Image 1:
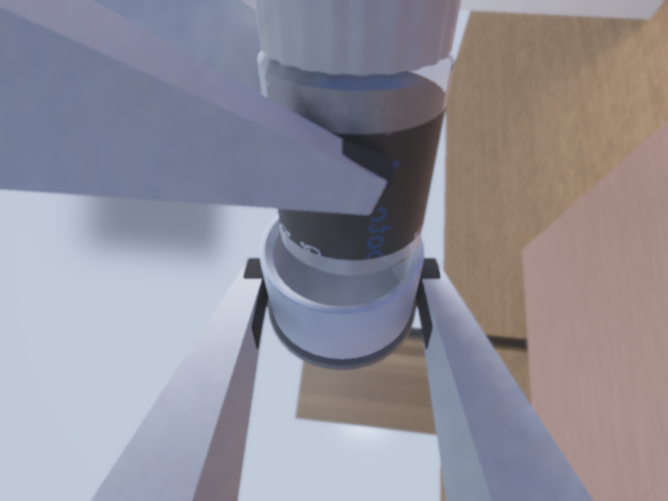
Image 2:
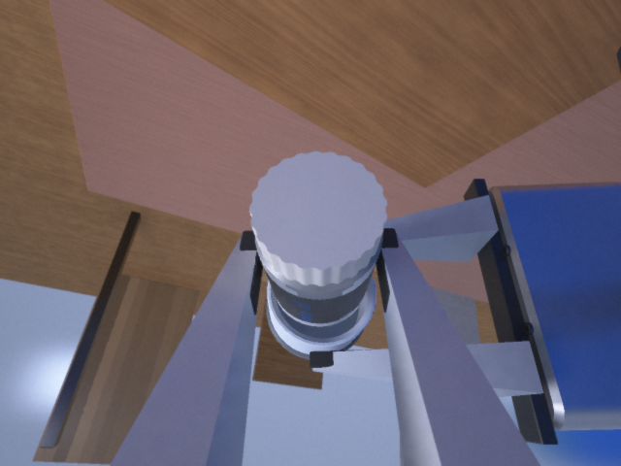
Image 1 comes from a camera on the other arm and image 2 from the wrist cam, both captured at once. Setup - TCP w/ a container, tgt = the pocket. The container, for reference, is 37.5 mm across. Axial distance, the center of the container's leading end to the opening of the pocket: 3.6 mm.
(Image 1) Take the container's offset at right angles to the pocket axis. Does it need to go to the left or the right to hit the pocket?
left
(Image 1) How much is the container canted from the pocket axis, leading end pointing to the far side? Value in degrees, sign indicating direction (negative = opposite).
-5
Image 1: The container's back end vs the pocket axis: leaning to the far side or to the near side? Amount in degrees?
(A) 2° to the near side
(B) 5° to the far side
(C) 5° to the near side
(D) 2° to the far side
B
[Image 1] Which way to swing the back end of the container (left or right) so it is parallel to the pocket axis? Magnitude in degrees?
0°
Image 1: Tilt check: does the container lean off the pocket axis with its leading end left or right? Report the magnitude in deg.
0°
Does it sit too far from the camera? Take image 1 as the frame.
Yes.
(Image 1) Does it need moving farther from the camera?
No.
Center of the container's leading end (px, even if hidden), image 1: [350, 230]
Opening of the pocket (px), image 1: [341, 243]
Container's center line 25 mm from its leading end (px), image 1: [353, 145]
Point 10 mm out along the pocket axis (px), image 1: [341, 217]
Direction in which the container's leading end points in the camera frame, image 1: [-0.01, 0.73, 0.69]
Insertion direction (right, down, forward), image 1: [0.00, 0.66, 0.75]
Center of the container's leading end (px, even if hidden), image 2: [319, 281]
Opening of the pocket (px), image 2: [322, 289]
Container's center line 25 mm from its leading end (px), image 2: [319, 256]
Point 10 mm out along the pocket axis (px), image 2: [325, 281]
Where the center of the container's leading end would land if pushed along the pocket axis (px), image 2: [318, 284]
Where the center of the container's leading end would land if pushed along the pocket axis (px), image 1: [350, 239]
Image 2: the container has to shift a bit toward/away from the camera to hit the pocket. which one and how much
toward, 1.9 mm
